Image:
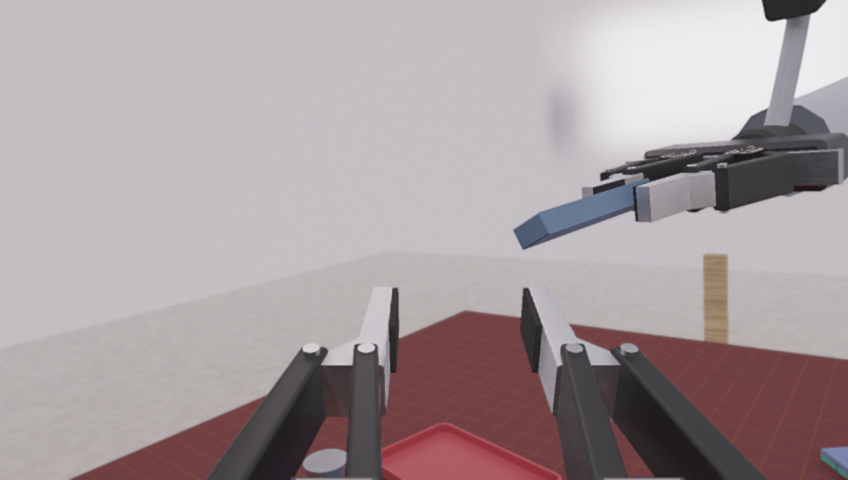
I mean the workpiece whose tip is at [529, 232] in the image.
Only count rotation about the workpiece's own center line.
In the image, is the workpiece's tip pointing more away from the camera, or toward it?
toward

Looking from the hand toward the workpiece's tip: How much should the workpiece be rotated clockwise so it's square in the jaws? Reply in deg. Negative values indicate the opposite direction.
-27
